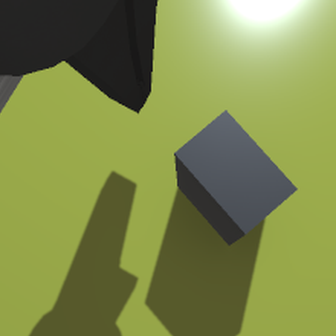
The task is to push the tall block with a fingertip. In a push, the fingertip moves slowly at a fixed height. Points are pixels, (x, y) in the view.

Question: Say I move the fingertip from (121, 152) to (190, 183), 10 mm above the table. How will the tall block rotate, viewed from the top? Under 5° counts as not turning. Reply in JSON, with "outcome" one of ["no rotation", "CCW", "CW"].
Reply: {"outcome": "no rotation"}
